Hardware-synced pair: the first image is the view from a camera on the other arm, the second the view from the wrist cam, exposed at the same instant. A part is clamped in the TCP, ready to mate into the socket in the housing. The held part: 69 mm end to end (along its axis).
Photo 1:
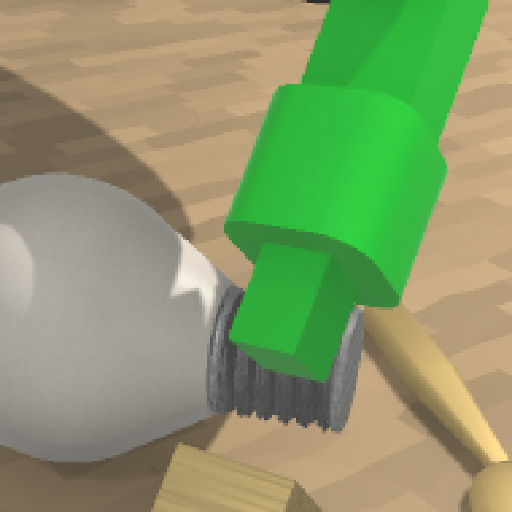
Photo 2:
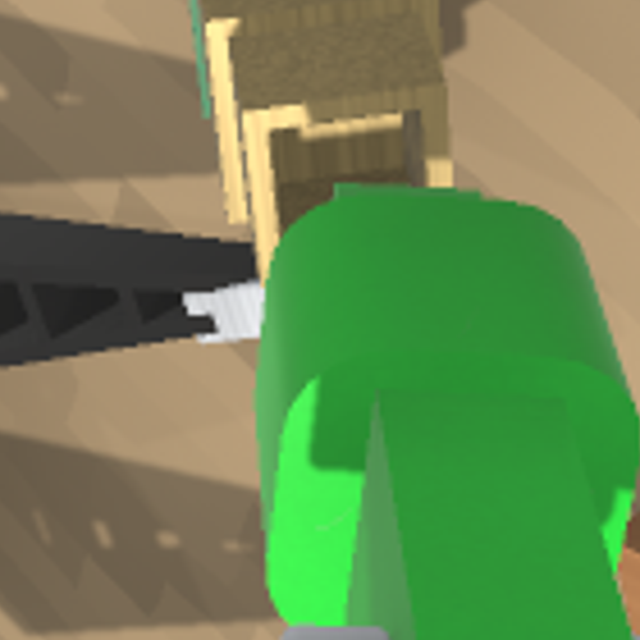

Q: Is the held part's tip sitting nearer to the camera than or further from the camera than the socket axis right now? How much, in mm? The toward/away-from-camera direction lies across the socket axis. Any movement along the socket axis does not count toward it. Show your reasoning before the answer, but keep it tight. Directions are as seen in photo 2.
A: Photo 2: tip at (397,245), socket at (351,188)
Photo 1: tip at (277,361), socket at (253,478)
Let g be the gap along the axis, d the offset away from photo 2's camera, and s the offset to the right in photo 2
s ≈ 2.6 mm
In photo 2 it looks 5.9 mm out along the axis: 0.47 g + 0.88 d - 0.01 s = 5.9
In photo 1 it looks 18.8 mm out along the axis: 0.99 g + 0.03 d - 0.16 s = 18.8
Solving: g = 19.5 mm, d = -3.7 mm
Final answer: 3.7 mm nearer
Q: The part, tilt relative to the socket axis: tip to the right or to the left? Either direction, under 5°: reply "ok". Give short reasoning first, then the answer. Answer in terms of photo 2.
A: Tip at (397,245)
50 mm back along its center line: (467,601)
If it were straight, that would be at (501,596)
The difference has a component of 33.8 px to the left
At about 14.86 px/mm, that's 33.8 / 14.86 = 2.3 mm
Its rear end leans asin(2.3 / 50) = 3° that way, so its tip points to the right
Final answer: ok
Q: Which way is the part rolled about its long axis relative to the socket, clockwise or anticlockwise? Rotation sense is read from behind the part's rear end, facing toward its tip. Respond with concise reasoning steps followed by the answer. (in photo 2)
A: Across its tip, its midline runs from (330,242) to (465,249)
Matched to the socket, that would run from (329,253) to (466,238)
So it's rolled about 11° clockwise
Final answer: clockwise
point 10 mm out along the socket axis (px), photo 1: (276,419)
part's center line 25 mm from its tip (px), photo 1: (330,218)
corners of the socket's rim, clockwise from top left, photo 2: (270,132), (421,111), (429,242), (284,261)
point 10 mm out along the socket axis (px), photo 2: (364,238)
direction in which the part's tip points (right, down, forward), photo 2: [0.07, -0.53, 0.84]
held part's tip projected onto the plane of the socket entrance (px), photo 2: (368,146)
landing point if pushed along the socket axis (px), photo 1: (233,474)
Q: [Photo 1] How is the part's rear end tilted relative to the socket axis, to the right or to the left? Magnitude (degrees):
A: 1° left
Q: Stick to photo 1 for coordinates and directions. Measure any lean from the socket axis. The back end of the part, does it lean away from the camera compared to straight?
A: No
